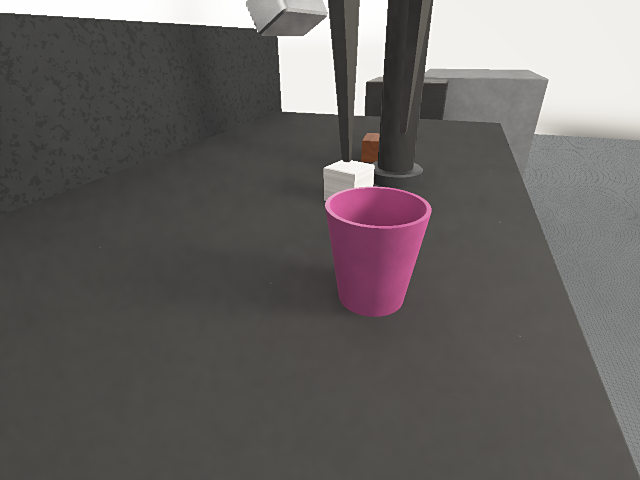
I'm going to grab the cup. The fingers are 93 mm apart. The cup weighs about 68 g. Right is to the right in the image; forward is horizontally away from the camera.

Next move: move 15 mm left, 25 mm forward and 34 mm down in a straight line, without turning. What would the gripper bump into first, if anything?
Nothing
